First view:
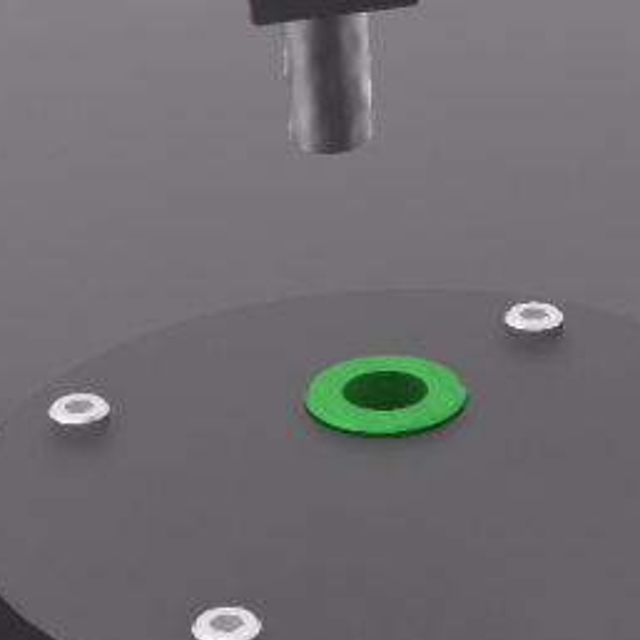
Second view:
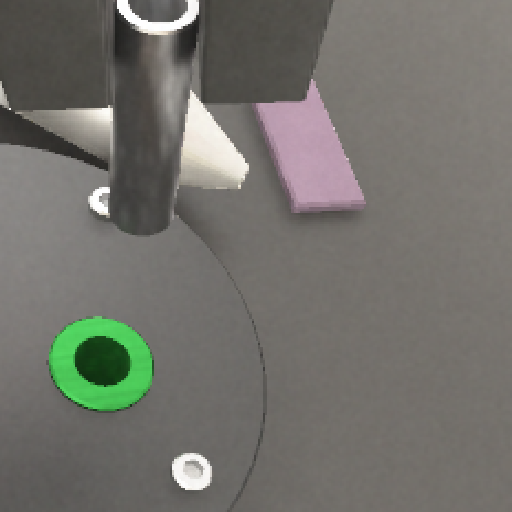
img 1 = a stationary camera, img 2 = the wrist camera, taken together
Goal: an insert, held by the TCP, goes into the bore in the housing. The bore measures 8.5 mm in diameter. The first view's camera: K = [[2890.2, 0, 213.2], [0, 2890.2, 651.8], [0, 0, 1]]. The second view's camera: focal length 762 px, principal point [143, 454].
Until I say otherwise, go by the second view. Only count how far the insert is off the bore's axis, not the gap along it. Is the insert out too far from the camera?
Yes

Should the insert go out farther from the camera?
No

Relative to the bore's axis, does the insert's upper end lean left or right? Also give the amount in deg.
8° left

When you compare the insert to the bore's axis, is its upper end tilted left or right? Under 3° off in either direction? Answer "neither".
Left
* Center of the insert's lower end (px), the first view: [331, 132]
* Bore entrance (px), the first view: [385, 390]
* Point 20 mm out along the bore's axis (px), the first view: [380, 200]
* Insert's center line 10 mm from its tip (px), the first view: [325, 35]
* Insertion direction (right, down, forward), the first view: [0.05, 0.84, 0.53]
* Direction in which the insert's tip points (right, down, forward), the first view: [0.08, 0.76, 0.65]
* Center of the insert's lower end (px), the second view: [141, 211]
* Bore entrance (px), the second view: [102, 360]
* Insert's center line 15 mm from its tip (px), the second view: [150, 102]
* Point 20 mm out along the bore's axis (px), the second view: [128, 277]
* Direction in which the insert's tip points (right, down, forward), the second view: [-0.06, 0.44, 0.90]
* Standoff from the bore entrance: 27 mm
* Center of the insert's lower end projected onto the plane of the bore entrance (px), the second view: [104, 335]
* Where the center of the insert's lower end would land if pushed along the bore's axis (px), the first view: [339, 392]
